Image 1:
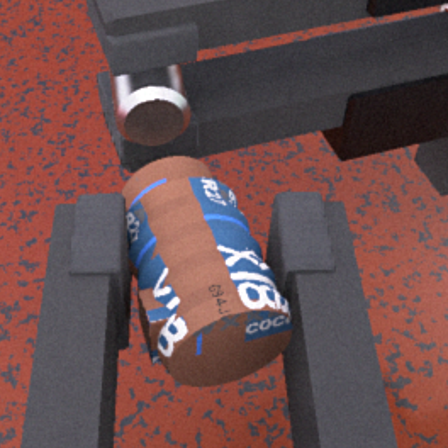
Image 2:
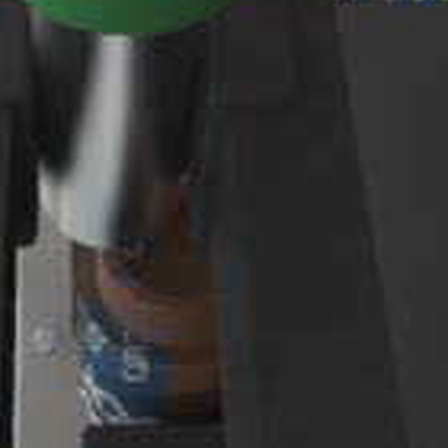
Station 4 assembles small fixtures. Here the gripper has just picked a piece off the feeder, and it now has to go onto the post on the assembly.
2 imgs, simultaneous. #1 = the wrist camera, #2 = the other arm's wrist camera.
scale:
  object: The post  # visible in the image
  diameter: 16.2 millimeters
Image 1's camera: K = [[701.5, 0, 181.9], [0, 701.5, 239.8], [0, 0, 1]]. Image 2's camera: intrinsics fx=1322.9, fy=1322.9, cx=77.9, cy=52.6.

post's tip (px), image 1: [154, 123]
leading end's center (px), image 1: [166, 191]
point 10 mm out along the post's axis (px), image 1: [160, 154]
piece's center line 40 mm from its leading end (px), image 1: [230, 348]
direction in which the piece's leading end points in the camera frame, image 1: [-0.30, -0.73, 0.61]
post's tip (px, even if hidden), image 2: [110, 189]
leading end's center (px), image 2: [180, 237]
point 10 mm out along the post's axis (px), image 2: [108, 224]
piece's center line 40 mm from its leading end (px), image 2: [164, 384]
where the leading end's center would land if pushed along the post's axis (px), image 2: [187, 195]
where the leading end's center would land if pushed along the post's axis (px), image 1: [159, 153]
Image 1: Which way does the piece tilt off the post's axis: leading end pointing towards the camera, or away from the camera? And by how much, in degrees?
towards, 1.1 deg
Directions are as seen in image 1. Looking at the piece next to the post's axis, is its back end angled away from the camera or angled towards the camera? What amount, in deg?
away, 1.1 deg
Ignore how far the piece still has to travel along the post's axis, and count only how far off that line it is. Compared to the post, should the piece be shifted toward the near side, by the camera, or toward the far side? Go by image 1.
Toward the near side, 8.8 mm.
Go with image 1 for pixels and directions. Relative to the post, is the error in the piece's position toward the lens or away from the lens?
Away from the lens
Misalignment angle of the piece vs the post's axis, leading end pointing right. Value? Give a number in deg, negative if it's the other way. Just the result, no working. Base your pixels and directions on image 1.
-8.8
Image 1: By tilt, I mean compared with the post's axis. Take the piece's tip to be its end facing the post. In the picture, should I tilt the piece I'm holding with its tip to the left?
No
